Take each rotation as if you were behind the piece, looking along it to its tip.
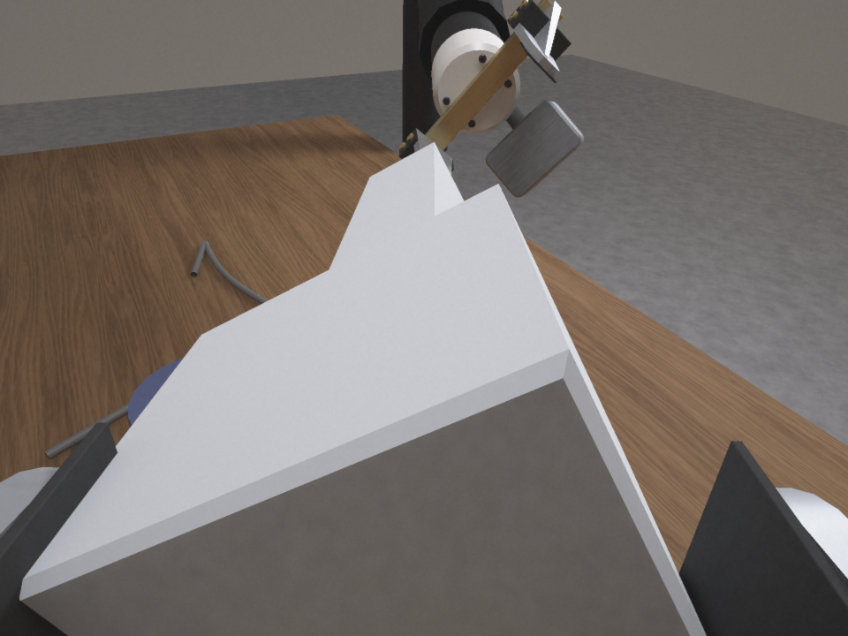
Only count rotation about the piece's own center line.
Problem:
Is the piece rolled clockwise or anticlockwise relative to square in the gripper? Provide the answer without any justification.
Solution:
Anticlockwise
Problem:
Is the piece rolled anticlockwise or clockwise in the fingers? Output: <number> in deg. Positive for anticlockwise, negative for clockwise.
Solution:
+29.6
